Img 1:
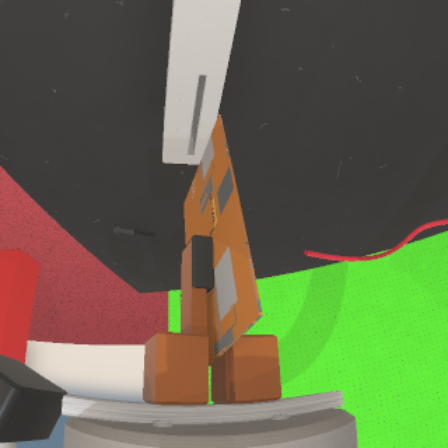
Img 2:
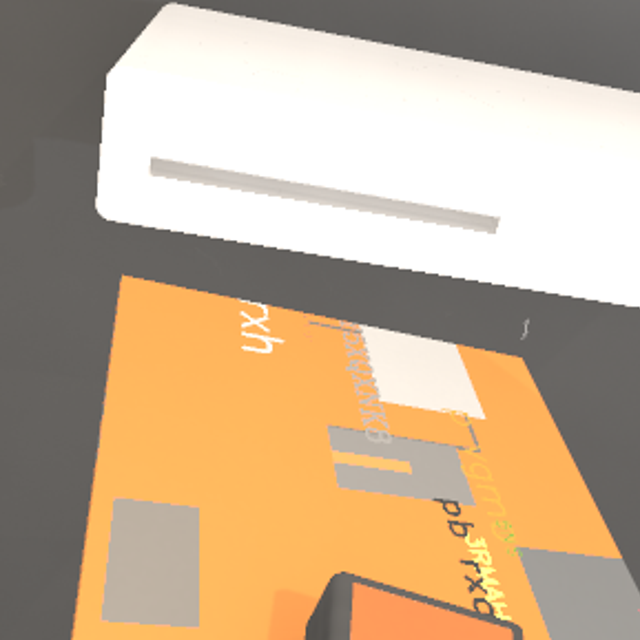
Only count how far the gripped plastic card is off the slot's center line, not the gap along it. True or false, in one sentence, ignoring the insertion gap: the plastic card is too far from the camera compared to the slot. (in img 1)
False, it is not too far from the camera.

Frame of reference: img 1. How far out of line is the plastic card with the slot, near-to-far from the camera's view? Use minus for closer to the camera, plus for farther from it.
-2.6 mm

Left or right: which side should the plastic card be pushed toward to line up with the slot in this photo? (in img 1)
left

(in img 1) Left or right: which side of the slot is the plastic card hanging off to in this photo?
right

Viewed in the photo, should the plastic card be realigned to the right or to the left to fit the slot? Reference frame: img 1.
Left

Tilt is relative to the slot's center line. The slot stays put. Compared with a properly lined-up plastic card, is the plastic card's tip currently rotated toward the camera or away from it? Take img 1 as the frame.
The tip is rotated 10° away from the camera.

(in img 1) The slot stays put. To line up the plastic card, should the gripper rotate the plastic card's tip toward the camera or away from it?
Rotate the tip 10° toward the camera.

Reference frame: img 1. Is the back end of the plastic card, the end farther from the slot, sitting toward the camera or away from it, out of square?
Toward the camera

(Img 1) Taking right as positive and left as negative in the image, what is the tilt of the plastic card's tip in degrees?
-2°

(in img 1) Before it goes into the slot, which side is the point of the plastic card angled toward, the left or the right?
It's angled toward the left.

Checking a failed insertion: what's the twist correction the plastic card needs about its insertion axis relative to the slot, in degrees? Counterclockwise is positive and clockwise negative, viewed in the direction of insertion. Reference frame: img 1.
11°

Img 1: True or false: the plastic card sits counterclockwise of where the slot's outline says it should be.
False.
